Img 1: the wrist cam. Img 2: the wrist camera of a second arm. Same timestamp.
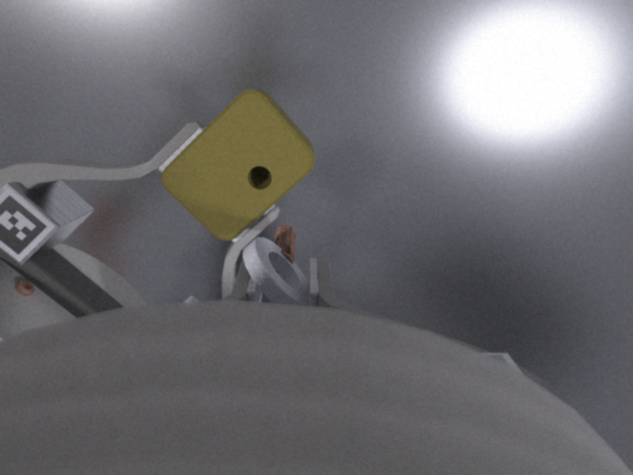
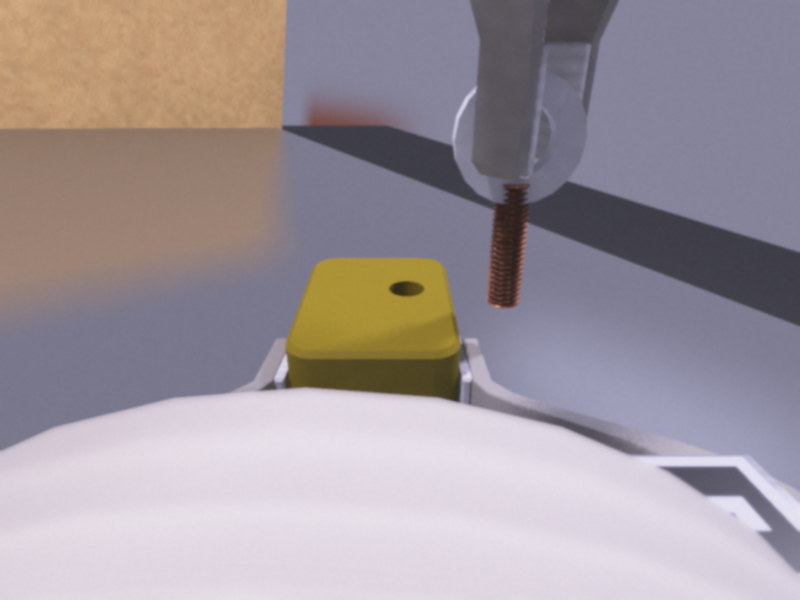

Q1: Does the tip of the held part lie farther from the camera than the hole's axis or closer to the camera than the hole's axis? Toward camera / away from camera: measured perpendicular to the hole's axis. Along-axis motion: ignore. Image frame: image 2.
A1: Closer
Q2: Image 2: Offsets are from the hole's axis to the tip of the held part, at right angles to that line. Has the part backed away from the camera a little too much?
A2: No
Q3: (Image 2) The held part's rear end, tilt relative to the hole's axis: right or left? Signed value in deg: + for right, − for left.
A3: -1
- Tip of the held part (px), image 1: [285, 233]
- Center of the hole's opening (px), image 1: [259, 177]
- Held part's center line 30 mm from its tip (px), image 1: [279, 277]
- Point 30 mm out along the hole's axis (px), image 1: [244, 207]
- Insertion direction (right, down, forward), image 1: [-0.02, -0.36, 0.93]
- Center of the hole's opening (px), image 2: [406, 288]
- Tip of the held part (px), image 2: [502, 301]
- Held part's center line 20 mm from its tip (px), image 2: [512, 193]
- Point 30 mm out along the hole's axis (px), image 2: [408, 124]
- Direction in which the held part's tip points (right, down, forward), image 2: [0.01, 0.89, 0.46]
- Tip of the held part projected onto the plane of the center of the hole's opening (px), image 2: [502, 302]
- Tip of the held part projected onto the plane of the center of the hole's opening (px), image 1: [285, 233]
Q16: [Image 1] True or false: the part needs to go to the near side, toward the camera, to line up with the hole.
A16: True
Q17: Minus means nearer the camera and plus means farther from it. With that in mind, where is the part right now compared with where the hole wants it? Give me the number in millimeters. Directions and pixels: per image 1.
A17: +14 mm
